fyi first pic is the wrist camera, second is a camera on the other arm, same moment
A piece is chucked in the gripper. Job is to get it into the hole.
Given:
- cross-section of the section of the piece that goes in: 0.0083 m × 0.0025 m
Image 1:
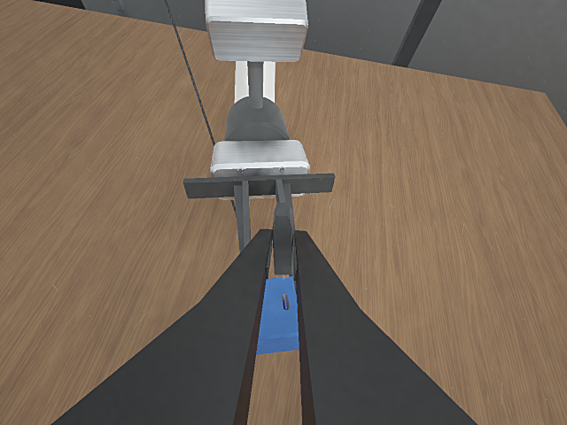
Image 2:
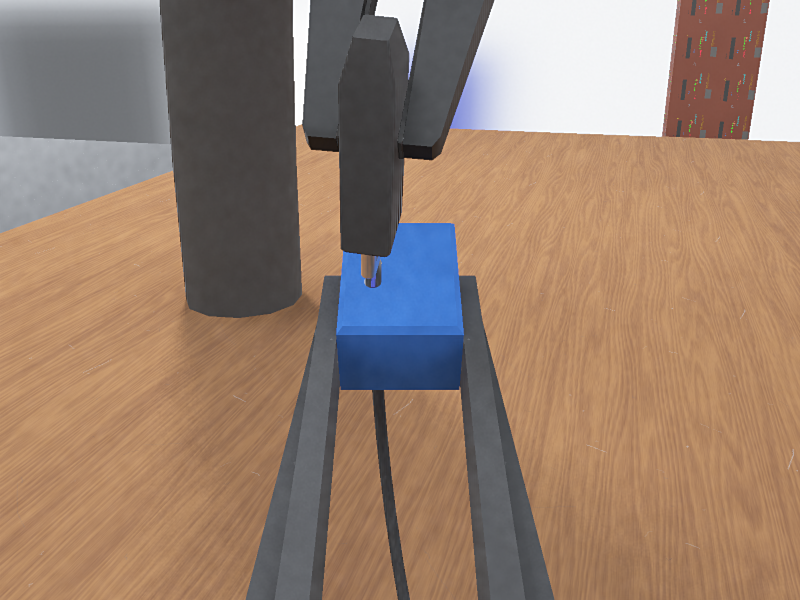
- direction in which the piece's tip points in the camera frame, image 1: [0.00, 0.77, 0.64]
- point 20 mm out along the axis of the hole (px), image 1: (287, 277)

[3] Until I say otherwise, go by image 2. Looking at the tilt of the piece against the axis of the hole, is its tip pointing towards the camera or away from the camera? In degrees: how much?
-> 1° towards
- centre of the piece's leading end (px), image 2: (371, 264)
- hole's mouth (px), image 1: (285, 301)
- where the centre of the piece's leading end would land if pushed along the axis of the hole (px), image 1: (282, 285)
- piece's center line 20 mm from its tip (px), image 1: (283, 246)

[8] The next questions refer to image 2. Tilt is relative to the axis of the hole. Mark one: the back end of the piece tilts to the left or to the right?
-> right

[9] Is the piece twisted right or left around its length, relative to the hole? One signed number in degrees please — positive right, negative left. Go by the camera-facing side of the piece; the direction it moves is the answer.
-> -9
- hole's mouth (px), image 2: (373, 272)
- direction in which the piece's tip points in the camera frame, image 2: [-0.04, 0.75, 0.66]
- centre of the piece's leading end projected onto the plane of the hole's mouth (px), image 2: (372, 308)
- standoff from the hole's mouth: 10 mm
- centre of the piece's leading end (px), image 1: (283, 272)
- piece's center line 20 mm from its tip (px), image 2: (373, 165)
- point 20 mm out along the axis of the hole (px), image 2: (370, 185)

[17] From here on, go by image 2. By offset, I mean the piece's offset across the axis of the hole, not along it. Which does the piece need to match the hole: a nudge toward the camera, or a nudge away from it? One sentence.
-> It needs a nudge away from the camera.

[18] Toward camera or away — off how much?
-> 10 mm toward the camera.

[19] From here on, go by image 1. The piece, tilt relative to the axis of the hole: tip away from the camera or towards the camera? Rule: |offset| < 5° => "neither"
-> neither

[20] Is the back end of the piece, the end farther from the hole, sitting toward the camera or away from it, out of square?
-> Toward the camera
